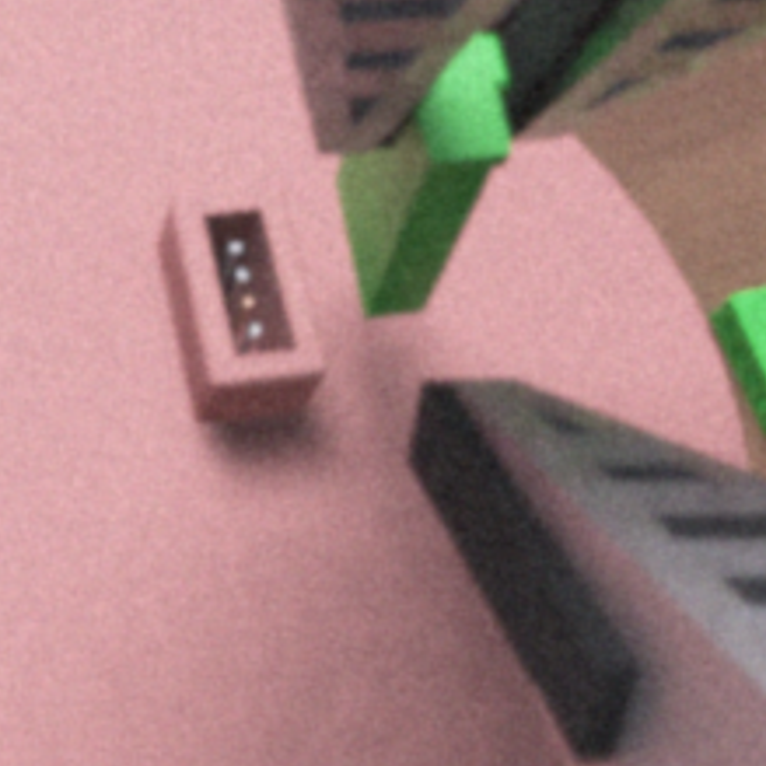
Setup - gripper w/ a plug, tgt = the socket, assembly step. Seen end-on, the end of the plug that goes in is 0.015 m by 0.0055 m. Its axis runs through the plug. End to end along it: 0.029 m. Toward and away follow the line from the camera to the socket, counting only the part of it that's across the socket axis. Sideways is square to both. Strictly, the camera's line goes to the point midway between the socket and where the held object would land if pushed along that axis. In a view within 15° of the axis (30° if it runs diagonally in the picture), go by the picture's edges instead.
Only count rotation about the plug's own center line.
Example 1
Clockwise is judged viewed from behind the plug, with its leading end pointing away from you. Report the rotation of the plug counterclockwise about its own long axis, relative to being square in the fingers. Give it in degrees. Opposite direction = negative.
-3
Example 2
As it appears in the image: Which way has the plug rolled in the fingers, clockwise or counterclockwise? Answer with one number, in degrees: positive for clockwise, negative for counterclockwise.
3
